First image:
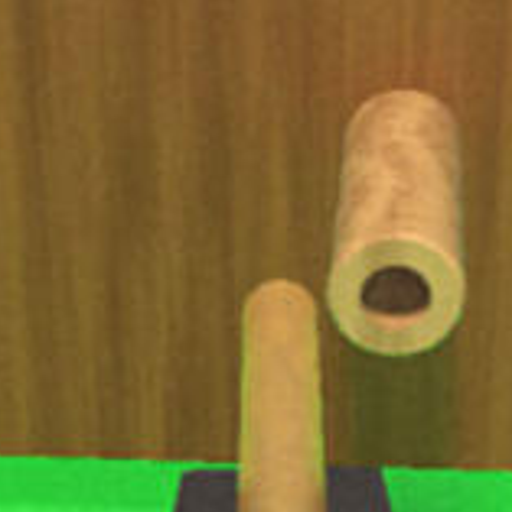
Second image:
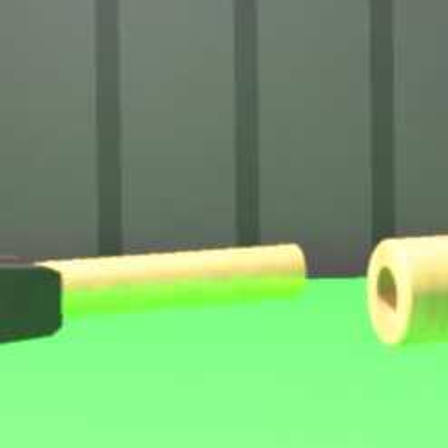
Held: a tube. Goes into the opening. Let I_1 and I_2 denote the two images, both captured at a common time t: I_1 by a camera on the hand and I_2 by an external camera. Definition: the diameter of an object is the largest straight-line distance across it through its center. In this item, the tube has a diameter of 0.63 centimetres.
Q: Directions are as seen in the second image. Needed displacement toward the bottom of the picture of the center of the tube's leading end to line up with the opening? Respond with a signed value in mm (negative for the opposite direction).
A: 3.3
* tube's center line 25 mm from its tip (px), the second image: (88, 288)
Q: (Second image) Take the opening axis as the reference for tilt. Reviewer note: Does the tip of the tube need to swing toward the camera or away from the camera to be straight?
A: The tip needs to swing 4° toward the camera.
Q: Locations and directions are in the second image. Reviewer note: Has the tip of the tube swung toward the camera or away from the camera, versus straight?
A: The tip has swung 4° away from the camera.
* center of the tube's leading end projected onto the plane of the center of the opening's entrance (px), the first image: (285, 274)
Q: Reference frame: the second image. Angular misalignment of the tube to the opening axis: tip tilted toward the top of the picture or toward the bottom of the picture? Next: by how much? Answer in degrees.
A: up, 1 degree
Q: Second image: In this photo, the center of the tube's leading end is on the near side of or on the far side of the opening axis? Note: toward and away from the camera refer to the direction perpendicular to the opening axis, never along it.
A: far side
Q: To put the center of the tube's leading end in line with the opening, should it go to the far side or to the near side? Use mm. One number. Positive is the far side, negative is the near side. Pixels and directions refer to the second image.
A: -9.5
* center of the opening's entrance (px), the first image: (395, 297)
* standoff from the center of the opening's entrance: 7.6 mm
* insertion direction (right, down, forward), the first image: [0.12, -0.55, 0.83]
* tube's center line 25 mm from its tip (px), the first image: (281, 463)
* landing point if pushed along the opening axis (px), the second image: (354, 267)
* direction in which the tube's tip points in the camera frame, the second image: [0.84, -0.02, 0.54]
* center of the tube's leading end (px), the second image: (294, 271)
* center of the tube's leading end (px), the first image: (279, 313)
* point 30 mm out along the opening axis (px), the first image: (387, 472)
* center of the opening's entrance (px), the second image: (386, 293)
